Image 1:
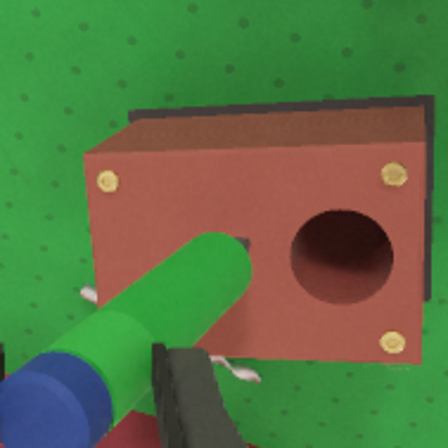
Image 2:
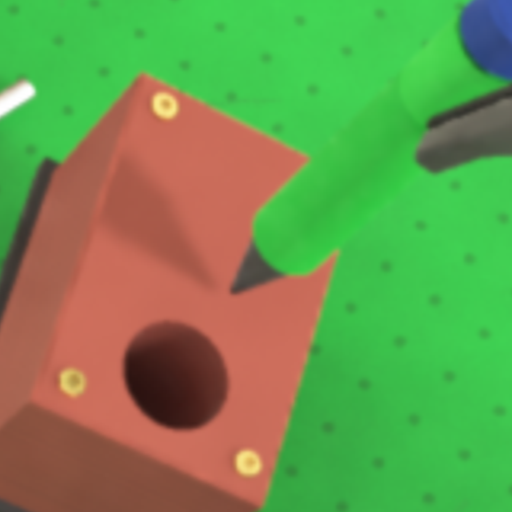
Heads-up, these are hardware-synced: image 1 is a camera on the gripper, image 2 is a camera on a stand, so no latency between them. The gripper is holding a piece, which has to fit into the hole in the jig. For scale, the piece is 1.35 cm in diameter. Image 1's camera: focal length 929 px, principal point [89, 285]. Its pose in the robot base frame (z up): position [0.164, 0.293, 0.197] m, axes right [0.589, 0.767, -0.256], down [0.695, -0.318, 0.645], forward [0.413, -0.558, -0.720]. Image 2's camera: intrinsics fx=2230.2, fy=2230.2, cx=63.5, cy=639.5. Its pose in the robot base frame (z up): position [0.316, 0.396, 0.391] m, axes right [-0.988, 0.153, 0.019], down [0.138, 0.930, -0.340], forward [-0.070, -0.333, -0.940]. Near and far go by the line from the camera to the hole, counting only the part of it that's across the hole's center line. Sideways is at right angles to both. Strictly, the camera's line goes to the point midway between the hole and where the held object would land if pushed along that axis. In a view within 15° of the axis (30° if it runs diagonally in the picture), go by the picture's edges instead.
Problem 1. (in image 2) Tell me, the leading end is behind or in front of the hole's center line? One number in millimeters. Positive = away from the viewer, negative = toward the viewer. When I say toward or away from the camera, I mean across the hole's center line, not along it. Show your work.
Image 2: leading end at [232, 291], hole at [176, 375]
Image 1: leading end at [246, 241], hole at [340, 257]
Let g be the gap along the axis, d the offset away from image 2's camera, and s the offset downward in image 2
s ≈ -5.0 mm
In image 2 it looks 16.5 mm out along the axis: 0.52 g + 0.86 d + 0.01 s = 16.5
In image 1 it looks -18.3 mm across the axis (right is positive): -0.96 d + 0.29 s = -18.3
Solving: g = 2.8 mm, d = 17.6 mm
=> 17.6

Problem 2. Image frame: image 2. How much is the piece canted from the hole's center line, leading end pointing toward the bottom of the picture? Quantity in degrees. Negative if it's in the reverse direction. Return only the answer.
2

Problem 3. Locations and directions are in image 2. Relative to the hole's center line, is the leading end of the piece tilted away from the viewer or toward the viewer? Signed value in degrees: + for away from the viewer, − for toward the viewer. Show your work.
If it were straight, the piece would be seen about 34° from end-on
It's seen about 41° from end-on
Its back end leans 41 - 34 = 7° away from the viewer, so its leading end points toward the viewer
=> -7

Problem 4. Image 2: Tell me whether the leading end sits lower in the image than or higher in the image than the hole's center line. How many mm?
5.0 mm higher
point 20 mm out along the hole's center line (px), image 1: [332, 291]
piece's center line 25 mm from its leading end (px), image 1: [204, 277]
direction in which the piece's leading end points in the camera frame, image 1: [0.44, -0.30, 0.85]
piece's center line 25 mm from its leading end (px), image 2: [307, 221]
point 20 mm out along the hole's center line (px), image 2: [226, 335]
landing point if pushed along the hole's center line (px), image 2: [225, 297]
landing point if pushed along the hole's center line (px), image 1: [248, 237]
